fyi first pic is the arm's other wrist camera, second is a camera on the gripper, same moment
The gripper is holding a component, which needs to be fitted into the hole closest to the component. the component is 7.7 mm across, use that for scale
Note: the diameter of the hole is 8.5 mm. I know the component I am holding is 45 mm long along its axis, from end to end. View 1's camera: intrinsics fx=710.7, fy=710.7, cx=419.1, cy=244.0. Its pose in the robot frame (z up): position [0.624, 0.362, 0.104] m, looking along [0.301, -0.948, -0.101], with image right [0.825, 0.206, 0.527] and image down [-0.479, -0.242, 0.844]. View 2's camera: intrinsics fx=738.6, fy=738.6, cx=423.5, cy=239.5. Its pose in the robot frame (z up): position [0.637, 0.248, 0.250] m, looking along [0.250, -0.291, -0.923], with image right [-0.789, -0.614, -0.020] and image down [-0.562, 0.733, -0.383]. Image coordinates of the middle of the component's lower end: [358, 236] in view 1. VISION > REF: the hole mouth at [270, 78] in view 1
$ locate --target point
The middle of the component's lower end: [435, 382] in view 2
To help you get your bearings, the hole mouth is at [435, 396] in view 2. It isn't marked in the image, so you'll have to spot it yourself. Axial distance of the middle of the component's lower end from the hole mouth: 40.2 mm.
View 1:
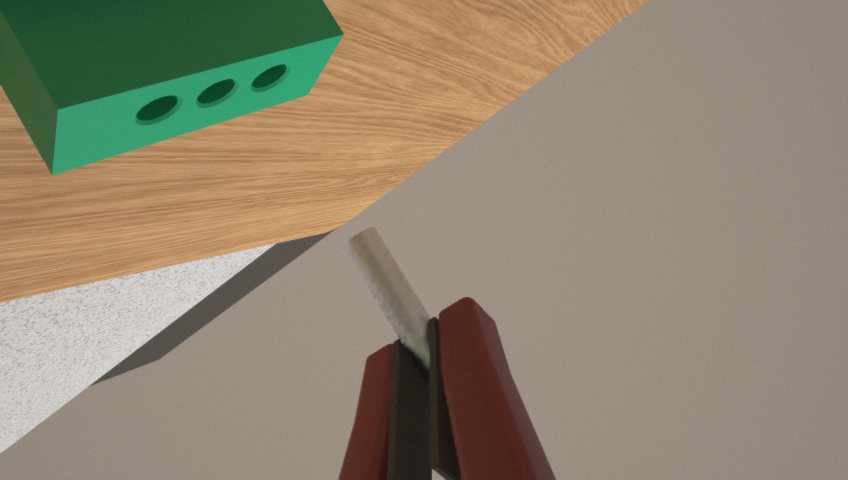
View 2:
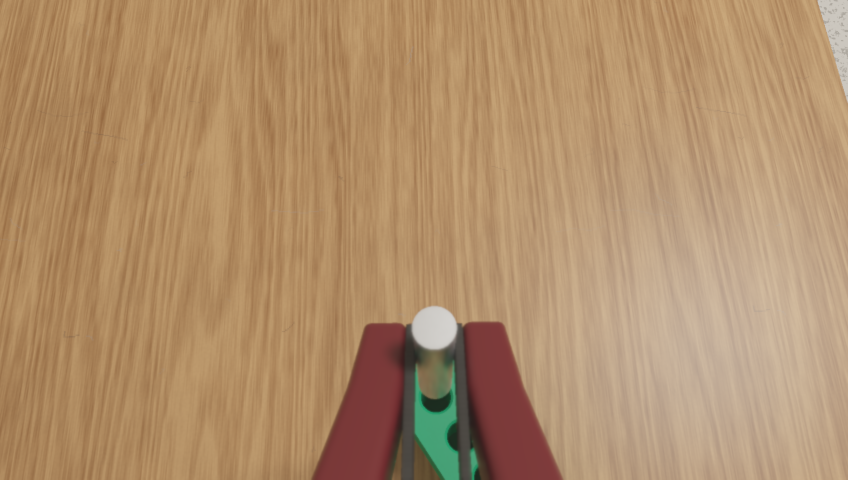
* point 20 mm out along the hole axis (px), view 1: [317, 155]
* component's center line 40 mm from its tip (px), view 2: [434, 335]
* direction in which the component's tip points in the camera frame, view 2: [0.02, 0.39, 0.92]
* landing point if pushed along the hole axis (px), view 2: [435, 411]
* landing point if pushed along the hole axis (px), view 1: [260, 76]

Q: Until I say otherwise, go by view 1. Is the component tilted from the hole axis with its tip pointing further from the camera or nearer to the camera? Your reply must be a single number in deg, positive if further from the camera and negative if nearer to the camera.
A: 0

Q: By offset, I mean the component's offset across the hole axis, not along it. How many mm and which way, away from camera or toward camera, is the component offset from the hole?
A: 3.7 mm toward the camera.

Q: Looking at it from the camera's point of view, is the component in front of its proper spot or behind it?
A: front
